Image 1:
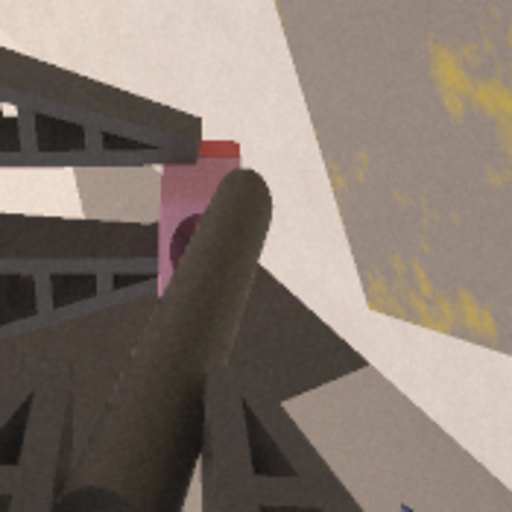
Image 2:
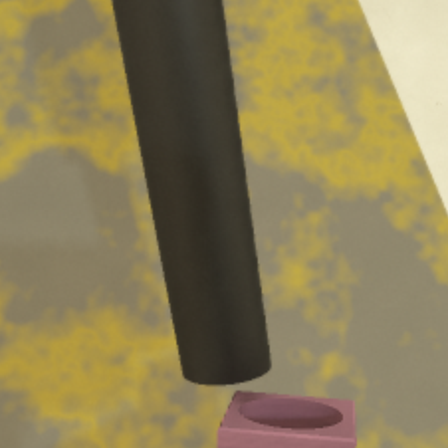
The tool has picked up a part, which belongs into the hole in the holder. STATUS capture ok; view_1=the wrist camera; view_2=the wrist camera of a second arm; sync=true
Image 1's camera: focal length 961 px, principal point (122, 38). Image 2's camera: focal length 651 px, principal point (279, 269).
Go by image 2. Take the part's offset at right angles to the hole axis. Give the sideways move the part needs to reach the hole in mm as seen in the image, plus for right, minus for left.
+10.2 mm
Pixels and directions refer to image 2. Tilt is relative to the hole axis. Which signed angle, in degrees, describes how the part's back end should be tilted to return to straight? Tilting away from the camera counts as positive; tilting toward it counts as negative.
+10.2°
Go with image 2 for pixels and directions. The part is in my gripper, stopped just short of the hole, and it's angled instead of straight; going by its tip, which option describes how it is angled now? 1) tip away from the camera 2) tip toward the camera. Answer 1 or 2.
1
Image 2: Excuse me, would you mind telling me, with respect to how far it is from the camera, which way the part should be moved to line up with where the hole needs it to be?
Nearer the camera
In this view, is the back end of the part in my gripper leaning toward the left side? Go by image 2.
Yes
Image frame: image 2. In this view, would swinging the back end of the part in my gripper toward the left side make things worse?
Yes
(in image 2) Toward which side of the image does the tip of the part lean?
Right
